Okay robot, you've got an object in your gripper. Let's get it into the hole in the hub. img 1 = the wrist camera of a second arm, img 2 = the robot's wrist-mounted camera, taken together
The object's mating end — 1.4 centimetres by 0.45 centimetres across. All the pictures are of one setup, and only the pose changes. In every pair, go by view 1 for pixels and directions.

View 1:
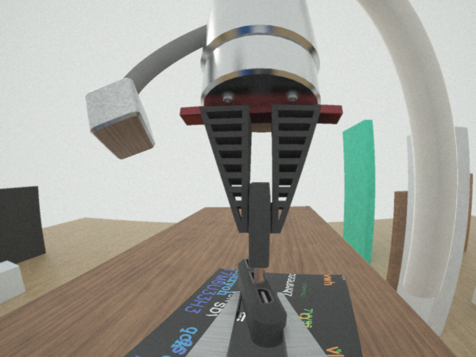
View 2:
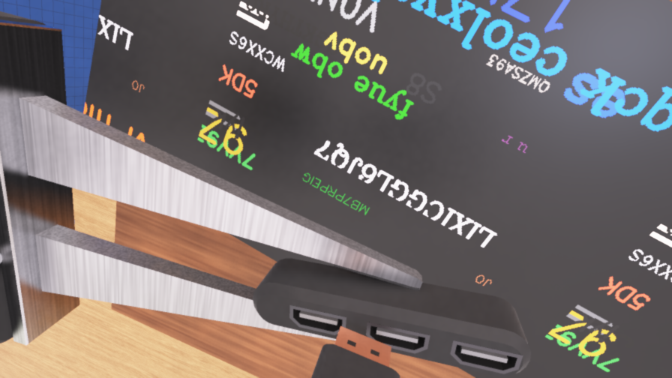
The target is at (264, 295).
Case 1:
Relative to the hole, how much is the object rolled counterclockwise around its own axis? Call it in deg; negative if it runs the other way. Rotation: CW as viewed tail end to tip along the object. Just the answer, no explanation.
-13
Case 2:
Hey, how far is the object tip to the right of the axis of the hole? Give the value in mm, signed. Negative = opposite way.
-3.3
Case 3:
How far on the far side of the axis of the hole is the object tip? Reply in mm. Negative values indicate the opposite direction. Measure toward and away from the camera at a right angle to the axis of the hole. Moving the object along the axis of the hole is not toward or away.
13.6
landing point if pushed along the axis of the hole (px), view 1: (258, 283)
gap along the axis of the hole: 4.1 mm

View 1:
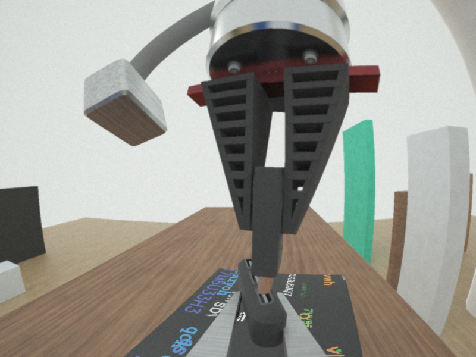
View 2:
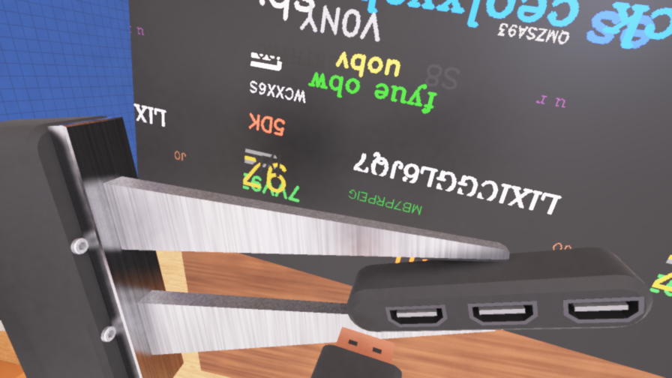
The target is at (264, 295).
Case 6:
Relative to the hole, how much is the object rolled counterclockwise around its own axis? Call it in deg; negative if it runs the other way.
-22
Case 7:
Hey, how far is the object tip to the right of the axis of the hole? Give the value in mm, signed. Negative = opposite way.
0.5
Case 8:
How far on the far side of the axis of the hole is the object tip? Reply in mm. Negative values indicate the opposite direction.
-12.5
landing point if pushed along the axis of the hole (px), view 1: (265, 309)
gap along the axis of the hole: 11.5 mm
